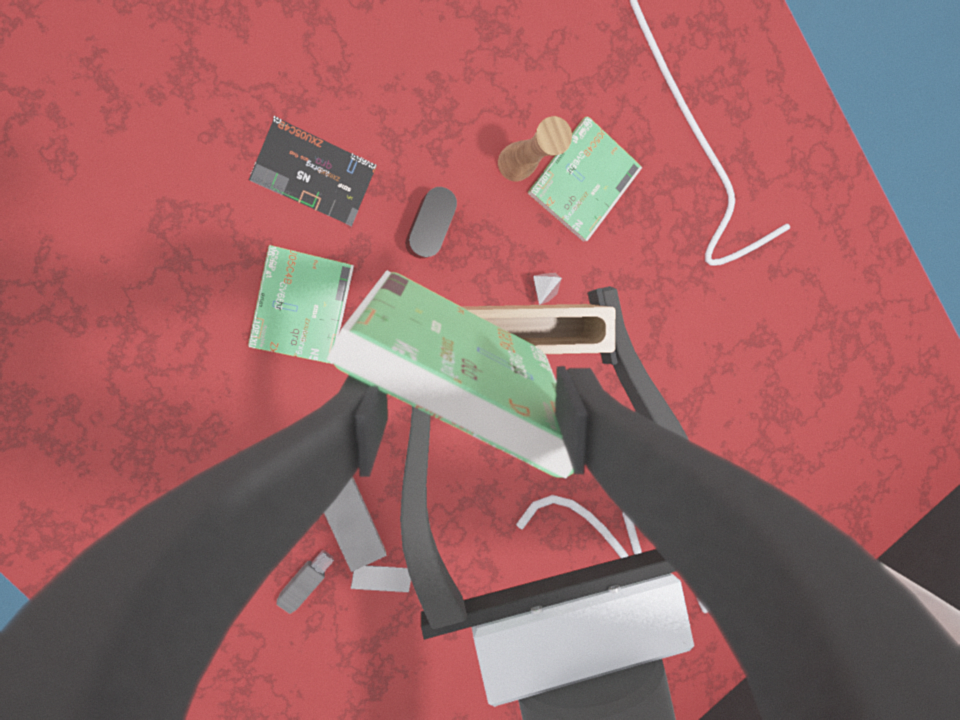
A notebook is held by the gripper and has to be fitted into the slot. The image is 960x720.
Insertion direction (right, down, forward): [-0.11, -0.12, 0.99]
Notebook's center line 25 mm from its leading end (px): [463, 342]
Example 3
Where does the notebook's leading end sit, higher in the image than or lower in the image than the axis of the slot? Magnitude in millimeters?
3.9 mm higher
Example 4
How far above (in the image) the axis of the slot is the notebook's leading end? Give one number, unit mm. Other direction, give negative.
3.9
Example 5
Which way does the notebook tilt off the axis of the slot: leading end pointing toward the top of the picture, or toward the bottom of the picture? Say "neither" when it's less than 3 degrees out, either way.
Up
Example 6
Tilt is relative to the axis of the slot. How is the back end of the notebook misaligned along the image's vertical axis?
Tilted down
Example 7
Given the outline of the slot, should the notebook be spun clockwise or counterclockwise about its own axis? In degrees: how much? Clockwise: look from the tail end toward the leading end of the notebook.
29 degrees counterclockwise
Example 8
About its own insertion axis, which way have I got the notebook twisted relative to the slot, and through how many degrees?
Clockwise, through 29 degrees.
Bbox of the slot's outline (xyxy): [435, 316, 606, 347]
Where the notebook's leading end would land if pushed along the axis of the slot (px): [461, 322]
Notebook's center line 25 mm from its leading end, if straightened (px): [469, 329]
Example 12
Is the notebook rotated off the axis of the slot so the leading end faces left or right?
Right
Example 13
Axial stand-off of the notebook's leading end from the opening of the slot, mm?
Can't tell exactly from nearly end-on: probably 2 to 27 mm. A look from the side would help.
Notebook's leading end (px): [463, 324]
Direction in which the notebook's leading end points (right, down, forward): [-0.02, -0.30, 0.95]
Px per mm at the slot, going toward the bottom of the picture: 2.6
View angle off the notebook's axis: 14 degrees
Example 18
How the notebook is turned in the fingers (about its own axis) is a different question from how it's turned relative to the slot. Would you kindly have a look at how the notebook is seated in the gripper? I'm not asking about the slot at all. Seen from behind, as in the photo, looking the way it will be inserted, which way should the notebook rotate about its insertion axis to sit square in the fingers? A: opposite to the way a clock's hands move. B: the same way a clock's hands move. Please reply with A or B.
A
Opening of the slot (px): [522, 331]
